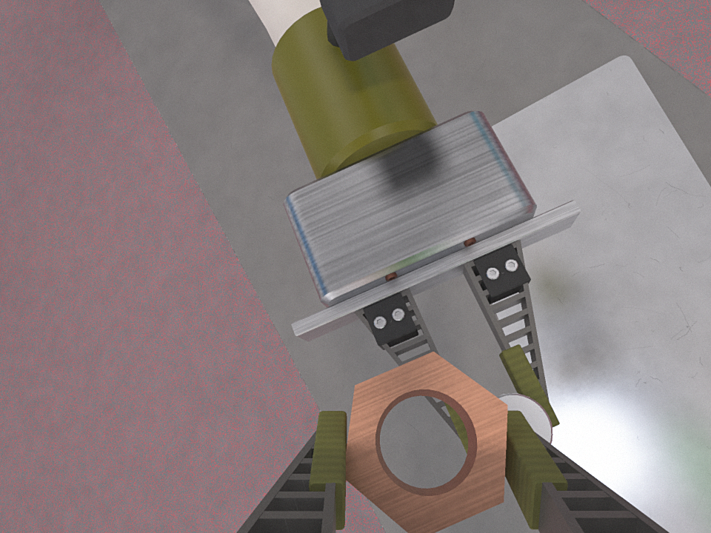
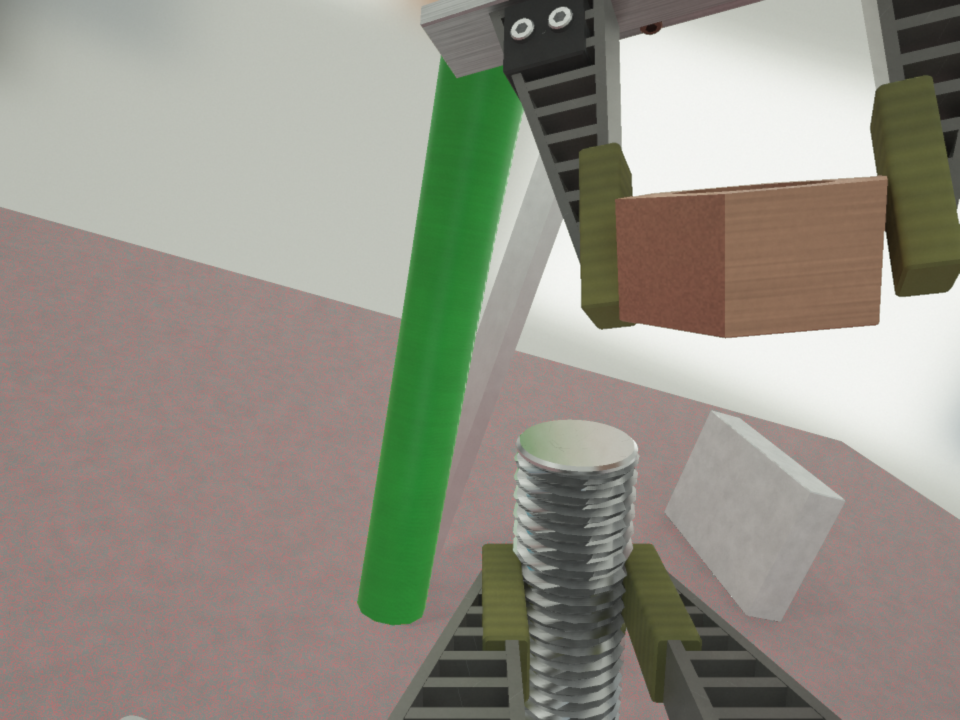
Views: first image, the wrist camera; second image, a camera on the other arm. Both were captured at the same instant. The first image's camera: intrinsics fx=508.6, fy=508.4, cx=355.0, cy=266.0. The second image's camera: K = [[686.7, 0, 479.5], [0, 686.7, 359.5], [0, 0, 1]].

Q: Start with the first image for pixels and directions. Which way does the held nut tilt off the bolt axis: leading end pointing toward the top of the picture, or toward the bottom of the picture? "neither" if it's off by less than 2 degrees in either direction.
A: neither

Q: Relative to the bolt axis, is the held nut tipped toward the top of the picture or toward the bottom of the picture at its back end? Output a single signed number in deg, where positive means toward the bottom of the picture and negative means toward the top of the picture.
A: +1

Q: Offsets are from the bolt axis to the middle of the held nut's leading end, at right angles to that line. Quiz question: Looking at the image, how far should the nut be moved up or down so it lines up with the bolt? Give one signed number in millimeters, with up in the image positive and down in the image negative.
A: +4 mm

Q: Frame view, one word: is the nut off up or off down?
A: down

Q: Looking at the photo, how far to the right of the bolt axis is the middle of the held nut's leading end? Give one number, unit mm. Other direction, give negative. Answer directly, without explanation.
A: -28

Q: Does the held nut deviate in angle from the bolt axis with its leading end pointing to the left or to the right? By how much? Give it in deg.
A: Left, 6 degrees

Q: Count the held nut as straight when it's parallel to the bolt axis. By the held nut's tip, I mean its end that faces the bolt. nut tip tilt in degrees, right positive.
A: -6
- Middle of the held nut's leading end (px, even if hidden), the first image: (423, 440)
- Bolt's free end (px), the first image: (515, 429)
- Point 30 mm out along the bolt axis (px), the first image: (525, 424)
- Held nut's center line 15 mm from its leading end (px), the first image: (425, 440)
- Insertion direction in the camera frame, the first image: [0.20, 0.34, 0.92]
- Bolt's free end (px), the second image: (576, 441)
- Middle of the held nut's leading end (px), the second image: (749, 309)
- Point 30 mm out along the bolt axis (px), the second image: (583, 286)
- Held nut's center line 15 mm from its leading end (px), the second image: (750, 220)
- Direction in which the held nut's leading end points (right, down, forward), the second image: [0.09, 0.97, 0.24]
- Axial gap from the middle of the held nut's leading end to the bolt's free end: 27 mm
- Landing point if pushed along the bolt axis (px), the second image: (732, 455)
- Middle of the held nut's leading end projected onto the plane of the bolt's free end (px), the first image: (429, 442)

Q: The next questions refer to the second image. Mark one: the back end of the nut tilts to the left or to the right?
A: left

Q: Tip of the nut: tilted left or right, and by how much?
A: Right by 6°
